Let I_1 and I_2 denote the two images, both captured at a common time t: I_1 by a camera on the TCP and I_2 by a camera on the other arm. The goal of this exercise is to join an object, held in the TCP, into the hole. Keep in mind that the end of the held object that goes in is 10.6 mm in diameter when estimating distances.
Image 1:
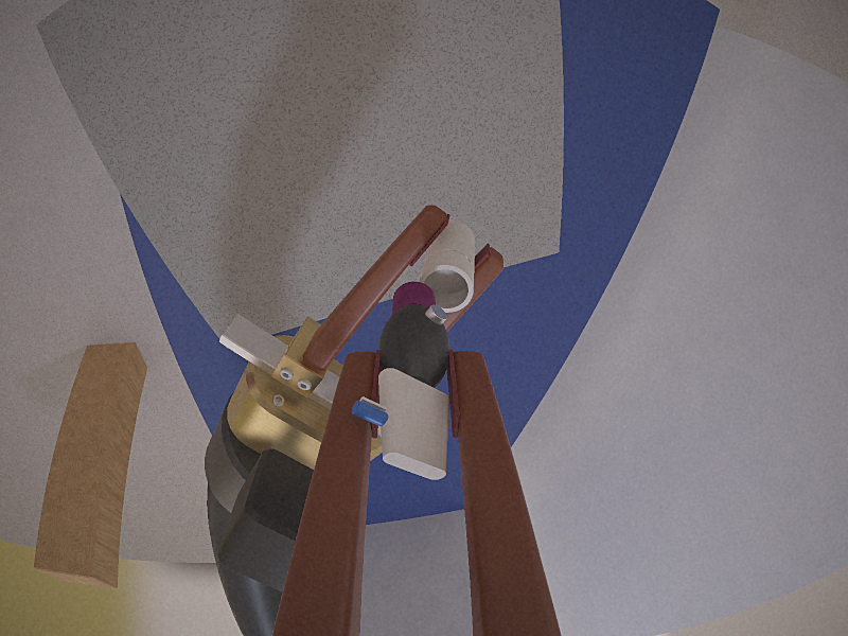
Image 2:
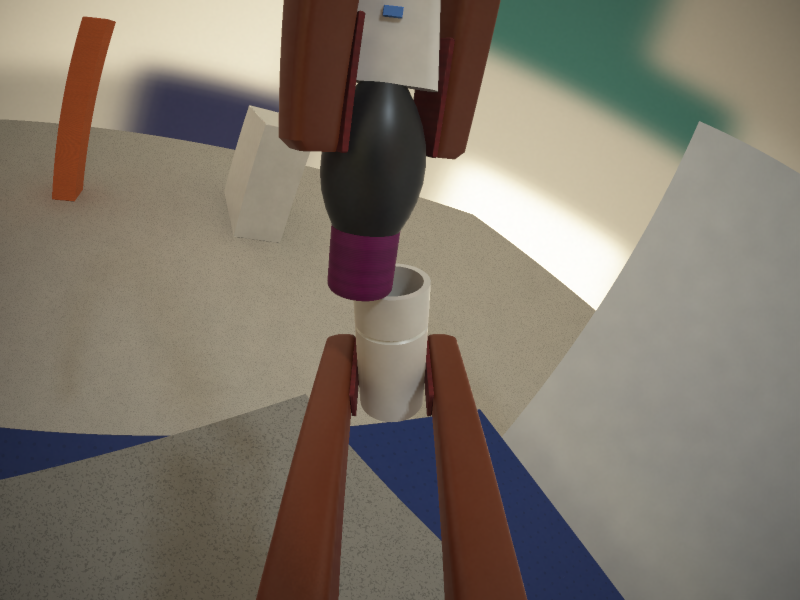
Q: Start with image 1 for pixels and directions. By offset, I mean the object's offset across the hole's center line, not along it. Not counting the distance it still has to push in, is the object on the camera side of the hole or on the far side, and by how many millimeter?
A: On the far side, 3.3 mm.
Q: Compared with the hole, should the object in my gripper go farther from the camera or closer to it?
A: It should go closer to the camera.
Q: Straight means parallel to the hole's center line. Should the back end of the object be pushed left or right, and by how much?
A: Left, 8°
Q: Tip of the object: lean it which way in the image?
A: Right
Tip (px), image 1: (414, 298)
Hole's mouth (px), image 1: (445, 289)
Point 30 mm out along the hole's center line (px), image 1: (433, 368)
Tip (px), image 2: (359, 286)
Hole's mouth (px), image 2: (391, 280)
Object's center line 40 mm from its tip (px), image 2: (390, 30)
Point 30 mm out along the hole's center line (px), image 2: (391, 107)
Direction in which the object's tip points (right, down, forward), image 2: [-0.13, 0.88, 0.46]
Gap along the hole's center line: 2.1 mm
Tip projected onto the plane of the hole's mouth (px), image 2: (360, 297)
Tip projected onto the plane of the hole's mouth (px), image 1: (415, 294)
